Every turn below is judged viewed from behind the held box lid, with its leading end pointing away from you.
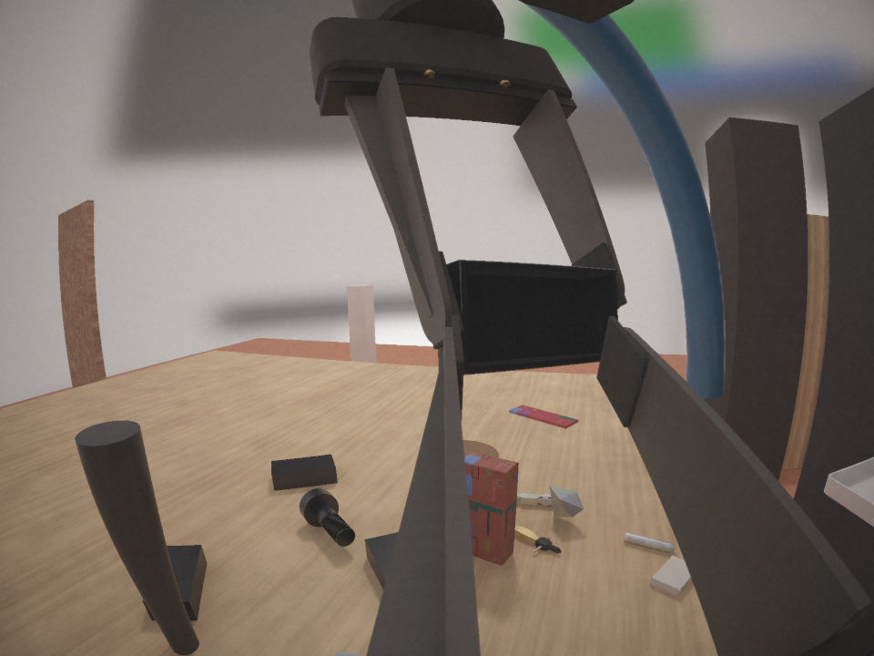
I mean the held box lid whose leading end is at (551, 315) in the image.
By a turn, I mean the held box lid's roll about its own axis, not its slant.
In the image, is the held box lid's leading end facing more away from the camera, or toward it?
Toward

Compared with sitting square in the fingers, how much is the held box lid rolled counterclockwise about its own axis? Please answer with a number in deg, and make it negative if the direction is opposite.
6.4

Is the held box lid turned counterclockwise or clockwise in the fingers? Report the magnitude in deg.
Counterclockwise, 6.4°
